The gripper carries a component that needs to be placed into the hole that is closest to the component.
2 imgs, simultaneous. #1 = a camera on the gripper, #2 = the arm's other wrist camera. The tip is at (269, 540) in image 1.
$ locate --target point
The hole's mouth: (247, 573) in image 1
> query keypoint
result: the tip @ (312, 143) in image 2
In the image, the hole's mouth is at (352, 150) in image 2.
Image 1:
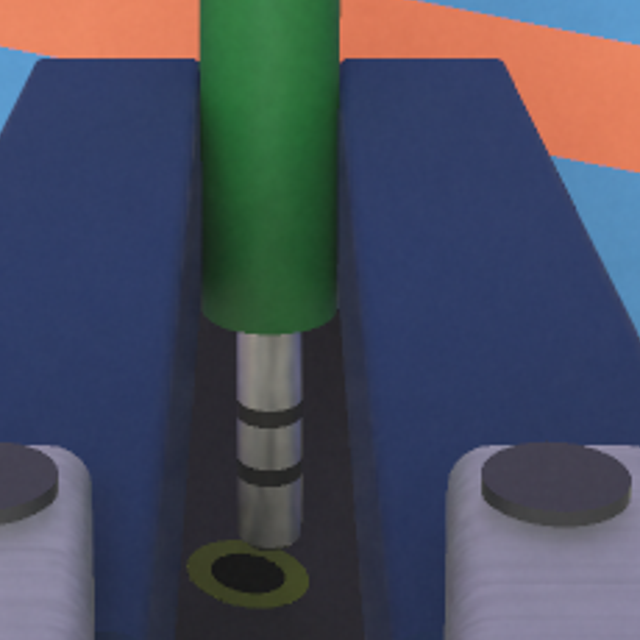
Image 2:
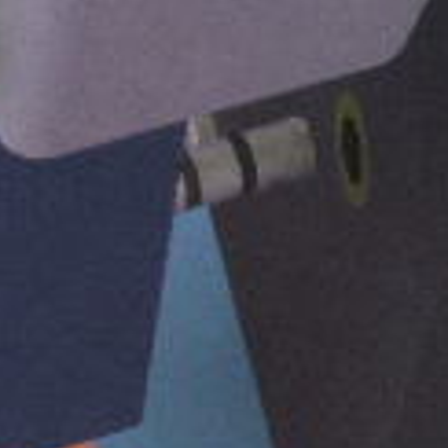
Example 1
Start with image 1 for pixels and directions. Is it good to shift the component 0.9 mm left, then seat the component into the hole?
No. Tilt the component's tail end 8° right, pivoting on its tip. Then make that move, and push it straight in.
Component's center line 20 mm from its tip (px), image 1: (269, 202)
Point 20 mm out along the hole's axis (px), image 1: (300, 246)
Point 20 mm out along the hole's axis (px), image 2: (21, 196)
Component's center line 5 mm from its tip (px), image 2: (234, 165)
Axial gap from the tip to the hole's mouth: 2.2 mm
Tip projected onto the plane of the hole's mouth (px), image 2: (348, 138)
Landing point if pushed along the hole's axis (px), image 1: (264, 575)

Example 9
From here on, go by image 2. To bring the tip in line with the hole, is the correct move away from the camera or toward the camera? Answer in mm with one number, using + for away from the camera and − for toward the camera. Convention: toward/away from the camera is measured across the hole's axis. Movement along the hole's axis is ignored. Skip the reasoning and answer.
-0.6

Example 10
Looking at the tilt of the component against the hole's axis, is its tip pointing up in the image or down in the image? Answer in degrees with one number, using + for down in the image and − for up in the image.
-8

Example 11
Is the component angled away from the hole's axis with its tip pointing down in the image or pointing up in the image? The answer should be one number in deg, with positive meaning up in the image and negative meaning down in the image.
8
